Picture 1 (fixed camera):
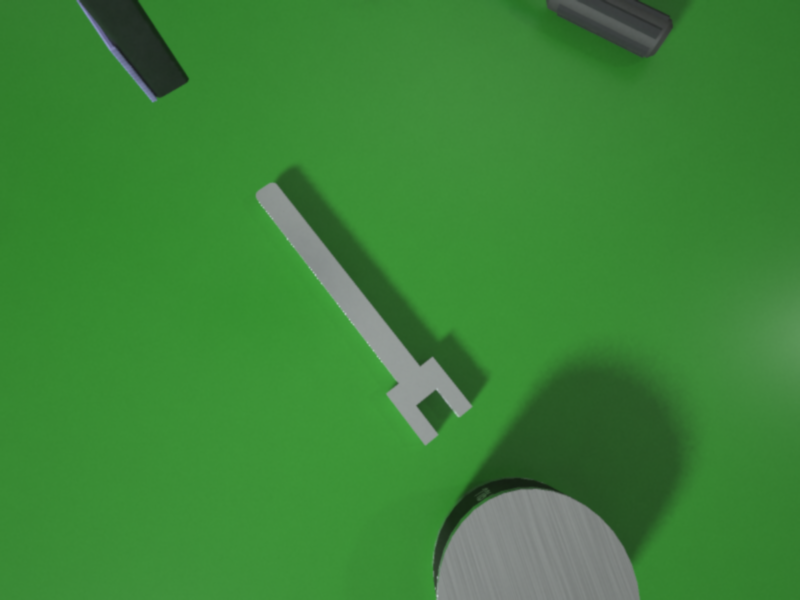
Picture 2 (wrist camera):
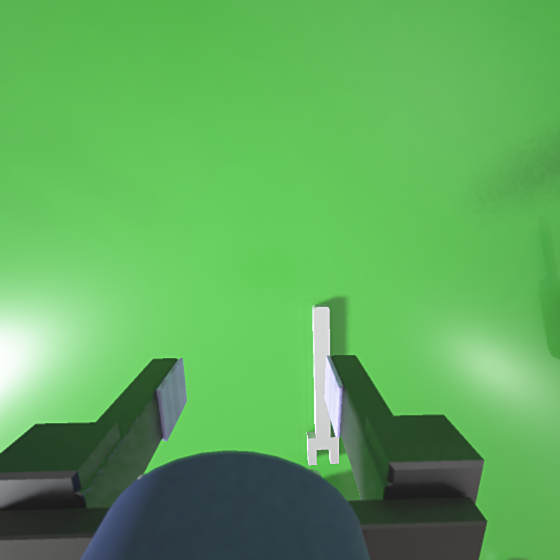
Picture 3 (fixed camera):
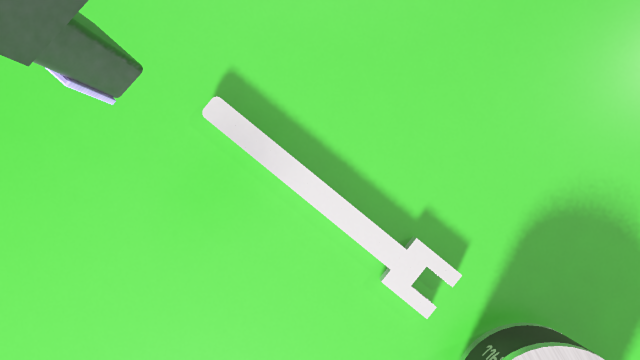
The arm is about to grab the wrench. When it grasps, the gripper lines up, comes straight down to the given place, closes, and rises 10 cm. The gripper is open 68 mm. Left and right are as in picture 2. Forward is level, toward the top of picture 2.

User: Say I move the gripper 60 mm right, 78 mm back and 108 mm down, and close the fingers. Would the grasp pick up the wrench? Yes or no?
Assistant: Yes

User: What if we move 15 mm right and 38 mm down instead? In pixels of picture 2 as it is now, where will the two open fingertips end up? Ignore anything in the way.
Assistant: (229, 343) and (336, 341)

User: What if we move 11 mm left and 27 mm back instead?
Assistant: (167, 427) and (301, 424)

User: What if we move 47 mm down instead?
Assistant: (209, 337) and (311, 335)

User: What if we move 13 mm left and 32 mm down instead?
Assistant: (183, 347) and (294, 346)
